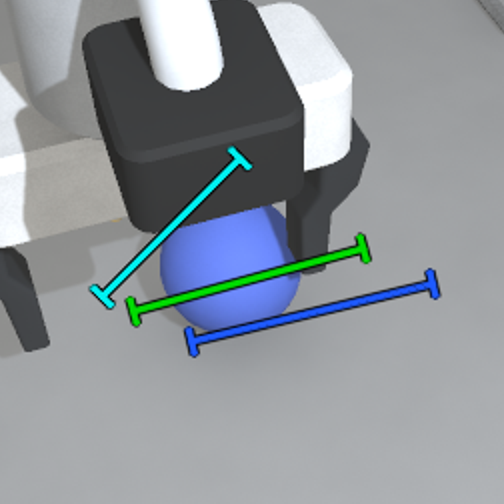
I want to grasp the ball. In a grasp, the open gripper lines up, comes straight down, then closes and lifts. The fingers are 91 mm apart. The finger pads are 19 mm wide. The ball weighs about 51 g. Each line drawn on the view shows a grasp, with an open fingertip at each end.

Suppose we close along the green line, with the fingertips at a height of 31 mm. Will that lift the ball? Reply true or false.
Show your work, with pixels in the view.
Open fingertips: (133, 311) and (363, 248)
Way in: clear.
The fingers overlap it by 23 mm from their tips.
Width at the pads: 51 mm
Once gripped, the pads press on it about 20° from head-on.
Weight: about 51 g
Center of mass: (230, 264), 14 mm horizontally from the middle of where it's gripped
The pads can hold that.
Answer: true
